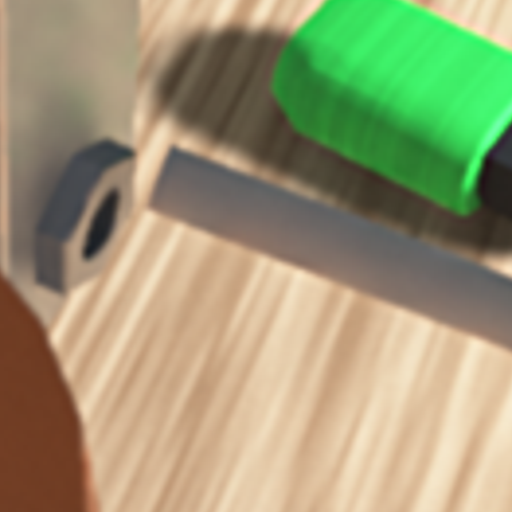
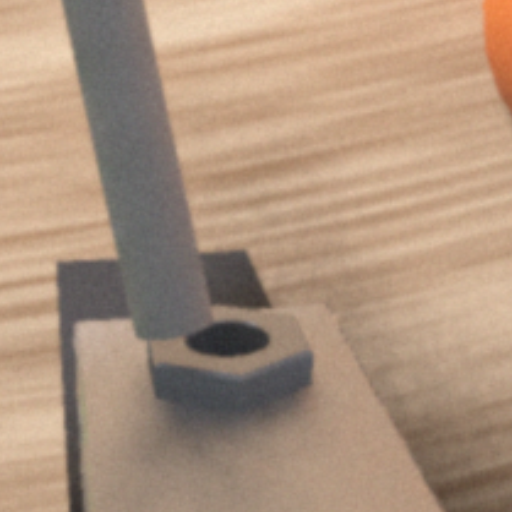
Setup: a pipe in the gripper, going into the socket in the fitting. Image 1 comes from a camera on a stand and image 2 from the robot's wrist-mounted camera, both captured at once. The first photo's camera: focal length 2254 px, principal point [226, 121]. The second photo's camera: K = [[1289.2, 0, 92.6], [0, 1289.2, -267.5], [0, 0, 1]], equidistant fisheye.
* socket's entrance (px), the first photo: [103, 224]
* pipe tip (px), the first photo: [159, 177]
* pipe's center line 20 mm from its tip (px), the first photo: [346, 249]
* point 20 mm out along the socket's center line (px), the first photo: [281, 301]
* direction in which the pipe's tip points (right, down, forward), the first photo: [-0.93, -0.36, 0.05]
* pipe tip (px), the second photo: [174, 327]
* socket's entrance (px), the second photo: [227, 337]
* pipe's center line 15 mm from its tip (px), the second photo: [139, 168]
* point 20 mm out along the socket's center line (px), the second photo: [224, 136]
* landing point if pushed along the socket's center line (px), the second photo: [175, 360]
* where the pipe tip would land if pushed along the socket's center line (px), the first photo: [129, 164]
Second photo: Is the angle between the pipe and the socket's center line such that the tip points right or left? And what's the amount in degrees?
right, 11 deg
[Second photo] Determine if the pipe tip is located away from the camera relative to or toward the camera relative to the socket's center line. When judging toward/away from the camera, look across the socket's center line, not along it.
toward
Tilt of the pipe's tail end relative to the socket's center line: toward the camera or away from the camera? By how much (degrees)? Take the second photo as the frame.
away, 8 deg
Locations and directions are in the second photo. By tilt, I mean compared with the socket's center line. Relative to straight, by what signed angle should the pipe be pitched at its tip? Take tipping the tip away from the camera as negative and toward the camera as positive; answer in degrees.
-8°
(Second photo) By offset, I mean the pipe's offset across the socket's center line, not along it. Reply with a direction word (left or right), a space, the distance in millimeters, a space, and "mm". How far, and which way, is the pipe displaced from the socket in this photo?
left 4.8 mm
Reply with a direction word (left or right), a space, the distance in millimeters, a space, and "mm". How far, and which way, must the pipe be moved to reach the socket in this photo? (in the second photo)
right 4.8 mm
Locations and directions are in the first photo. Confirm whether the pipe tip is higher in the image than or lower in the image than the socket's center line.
higher
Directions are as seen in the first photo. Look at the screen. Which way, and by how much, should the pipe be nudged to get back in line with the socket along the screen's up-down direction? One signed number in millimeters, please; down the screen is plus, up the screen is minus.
+6.5 mm
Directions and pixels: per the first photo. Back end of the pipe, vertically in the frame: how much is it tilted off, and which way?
2°, up
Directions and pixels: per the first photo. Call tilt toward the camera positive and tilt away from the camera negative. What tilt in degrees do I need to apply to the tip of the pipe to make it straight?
-13°
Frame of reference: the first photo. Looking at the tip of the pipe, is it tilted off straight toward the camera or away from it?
Toward
